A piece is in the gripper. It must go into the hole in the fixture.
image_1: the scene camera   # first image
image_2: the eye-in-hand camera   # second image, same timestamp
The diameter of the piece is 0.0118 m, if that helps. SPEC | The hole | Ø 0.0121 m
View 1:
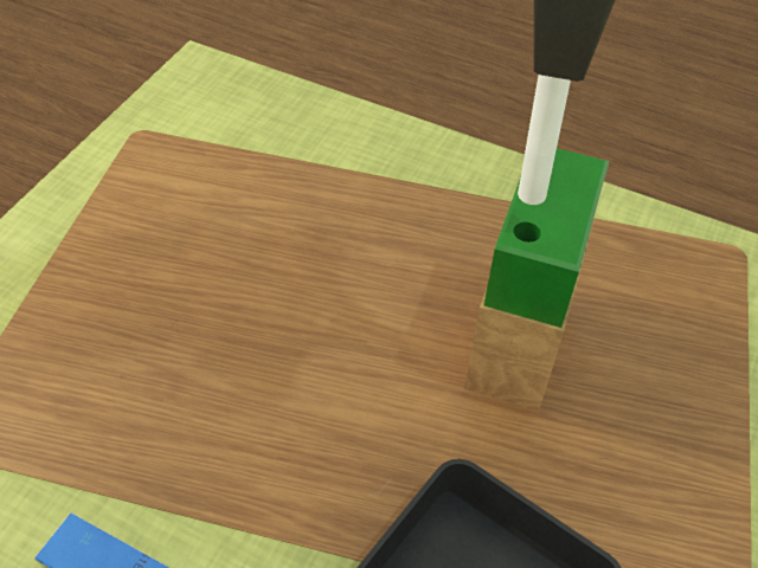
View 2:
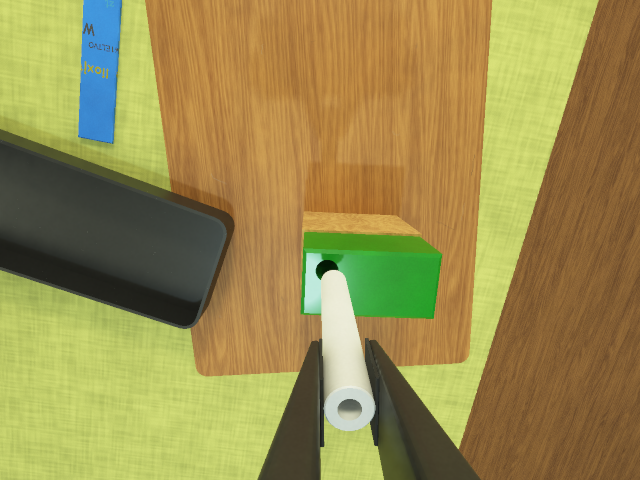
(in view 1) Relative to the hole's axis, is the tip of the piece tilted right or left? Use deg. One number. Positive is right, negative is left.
+1
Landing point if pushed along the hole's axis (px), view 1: (524, 228)
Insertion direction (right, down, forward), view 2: [-0.03, -0.24, 0.97]
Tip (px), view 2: (333, 282)
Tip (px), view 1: (532, 194)
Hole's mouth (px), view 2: (327, 270)
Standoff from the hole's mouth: 21 mm
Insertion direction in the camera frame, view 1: [-0.03, 0.63, 0.77]

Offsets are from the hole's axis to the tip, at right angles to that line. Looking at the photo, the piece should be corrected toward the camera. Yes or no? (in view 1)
Yes
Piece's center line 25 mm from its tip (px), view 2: (336, 303)
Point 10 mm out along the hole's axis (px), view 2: (328, 277)
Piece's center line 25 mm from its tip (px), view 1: (540, 150)
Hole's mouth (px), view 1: (527, 232)
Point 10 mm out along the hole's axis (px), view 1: (530, 216)

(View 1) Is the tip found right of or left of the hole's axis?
Left
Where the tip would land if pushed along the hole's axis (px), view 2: (331, 268)

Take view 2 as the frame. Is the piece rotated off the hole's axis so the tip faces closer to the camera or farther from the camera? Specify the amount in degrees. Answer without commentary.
1° farther
